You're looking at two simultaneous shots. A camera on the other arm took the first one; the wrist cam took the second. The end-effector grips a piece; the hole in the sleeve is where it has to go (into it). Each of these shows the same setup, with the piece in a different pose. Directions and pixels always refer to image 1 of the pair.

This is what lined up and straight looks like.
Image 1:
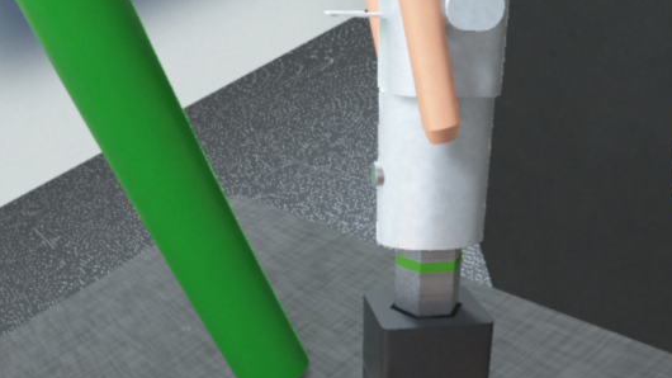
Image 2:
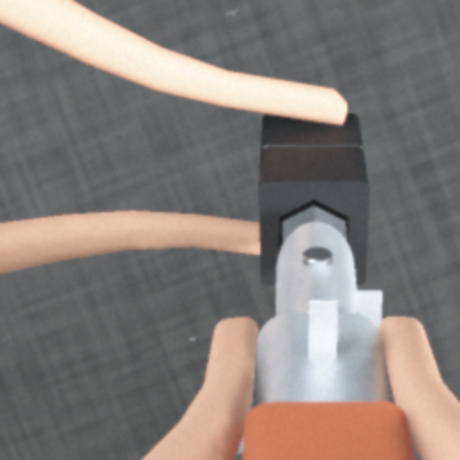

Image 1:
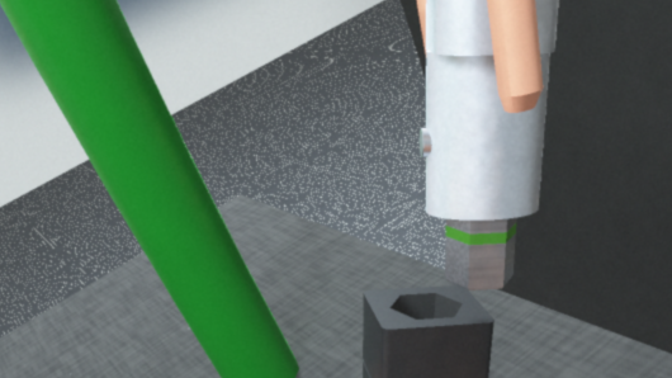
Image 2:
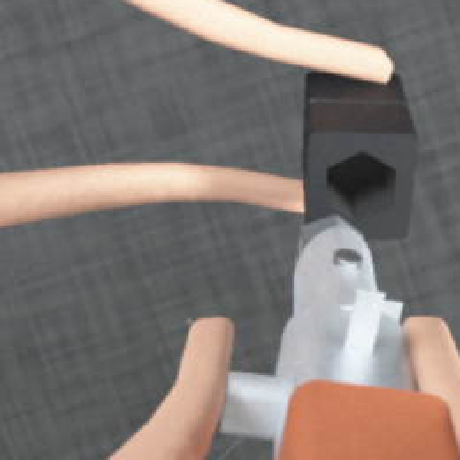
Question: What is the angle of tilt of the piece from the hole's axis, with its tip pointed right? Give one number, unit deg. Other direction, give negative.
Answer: 2
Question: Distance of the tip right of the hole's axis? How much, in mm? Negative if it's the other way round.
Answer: 7
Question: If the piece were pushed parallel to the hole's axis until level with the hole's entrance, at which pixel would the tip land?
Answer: (476, 314)
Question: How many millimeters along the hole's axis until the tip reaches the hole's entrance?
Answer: 5 mm
